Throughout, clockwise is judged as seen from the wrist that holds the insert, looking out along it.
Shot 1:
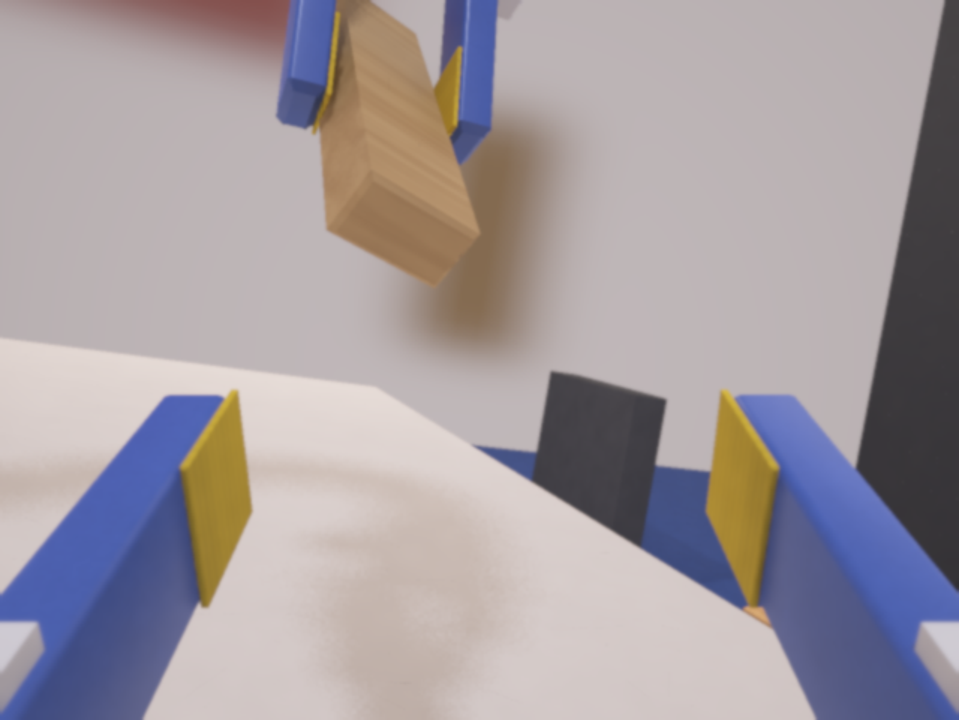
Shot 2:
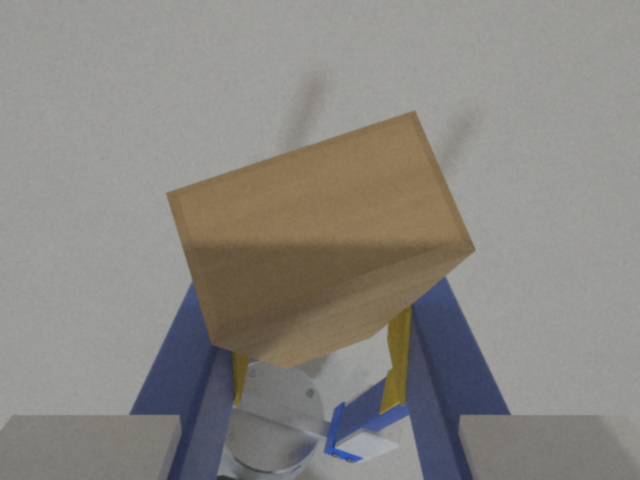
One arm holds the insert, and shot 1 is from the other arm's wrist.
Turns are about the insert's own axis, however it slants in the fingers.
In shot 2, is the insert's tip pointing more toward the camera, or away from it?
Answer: away
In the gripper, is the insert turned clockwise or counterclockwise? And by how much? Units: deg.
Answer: 20° counterclockwise
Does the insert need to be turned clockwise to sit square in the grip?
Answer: yes
